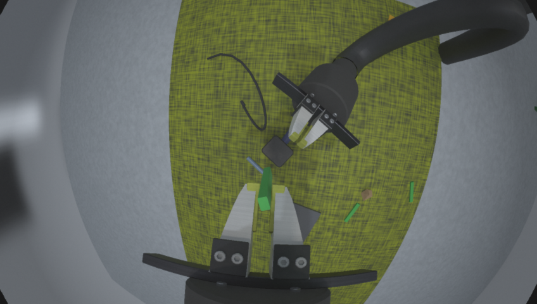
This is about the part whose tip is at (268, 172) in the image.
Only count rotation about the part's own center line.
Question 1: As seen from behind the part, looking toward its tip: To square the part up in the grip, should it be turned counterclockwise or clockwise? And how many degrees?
18° clockwise
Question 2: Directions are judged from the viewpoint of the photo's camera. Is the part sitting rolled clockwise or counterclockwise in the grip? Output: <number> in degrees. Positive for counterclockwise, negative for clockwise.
18
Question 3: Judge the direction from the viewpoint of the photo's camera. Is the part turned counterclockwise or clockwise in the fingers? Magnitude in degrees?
18° counterclockwise
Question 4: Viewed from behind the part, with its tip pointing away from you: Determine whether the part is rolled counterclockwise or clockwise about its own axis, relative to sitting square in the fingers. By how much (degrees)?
18° counterclockwise
